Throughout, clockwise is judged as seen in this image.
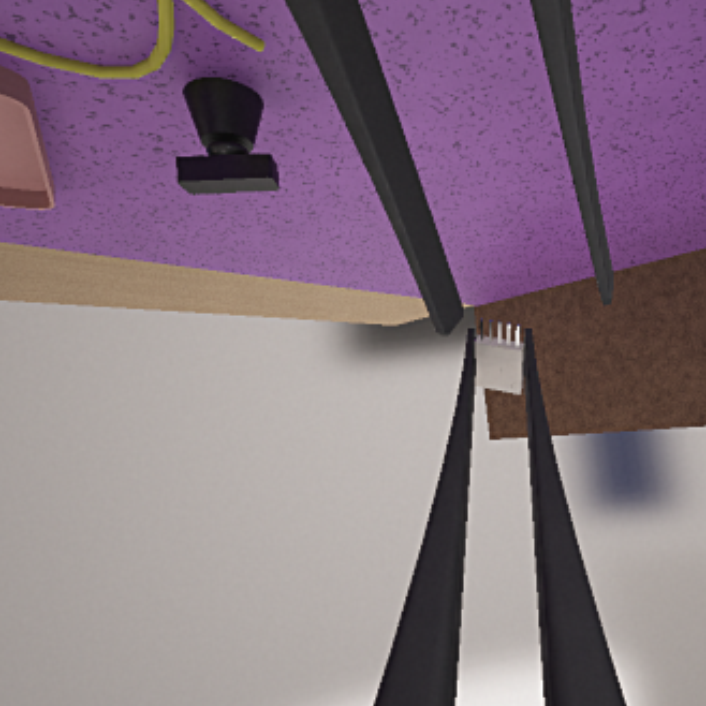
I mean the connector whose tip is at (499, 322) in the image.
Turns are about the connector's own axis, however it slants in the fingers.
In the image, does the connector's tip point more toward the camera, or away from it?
toward
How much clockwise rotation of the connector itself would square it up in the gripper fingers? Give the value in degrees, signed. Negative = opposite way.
-14
